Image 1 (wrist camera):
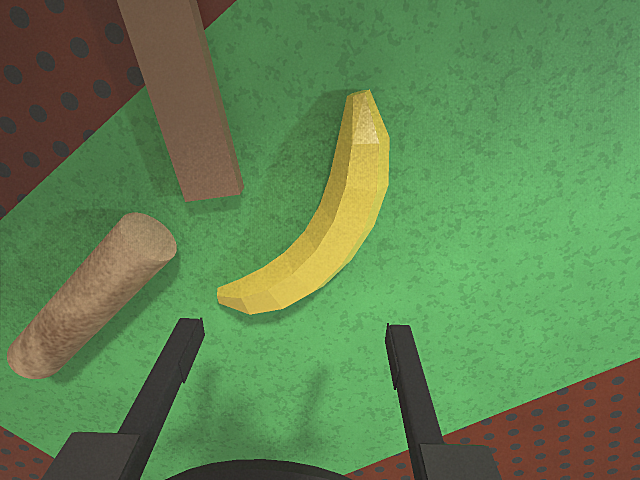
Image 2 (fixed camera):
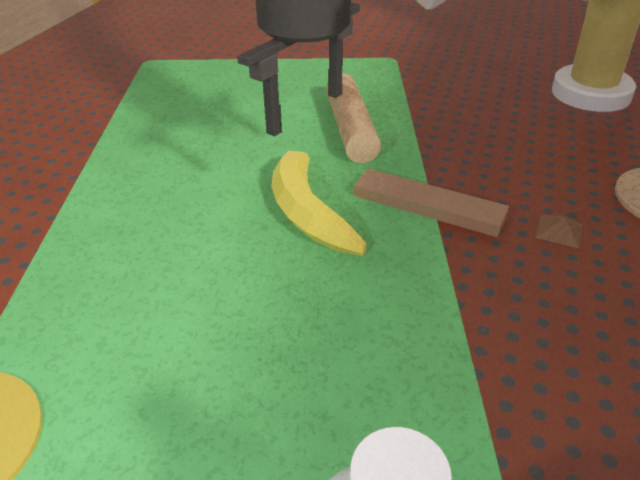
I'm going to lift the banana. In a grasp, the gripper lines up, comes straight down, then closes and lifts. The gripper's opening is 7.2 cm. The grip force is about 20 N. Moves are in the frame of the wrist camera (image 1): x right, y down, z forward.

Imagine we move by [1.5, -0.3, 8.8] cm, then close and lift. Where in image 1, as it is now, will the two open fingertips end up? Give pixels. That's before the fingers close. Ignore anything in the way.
[270, 290] and [384, 293]

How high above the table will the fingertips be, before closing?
1.4 cm

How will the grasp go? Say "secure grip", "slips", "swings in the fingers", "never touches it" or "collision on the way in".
collision on the way in
